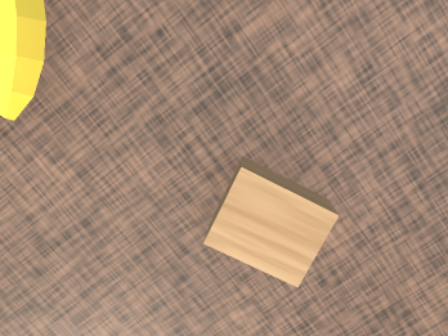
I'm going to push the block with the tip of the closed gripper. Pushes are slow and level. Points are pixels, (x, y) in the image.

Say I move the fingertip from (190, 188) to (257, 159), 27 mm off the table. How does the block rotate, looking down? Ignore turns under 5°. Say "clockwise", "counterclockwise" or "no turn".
clockwise
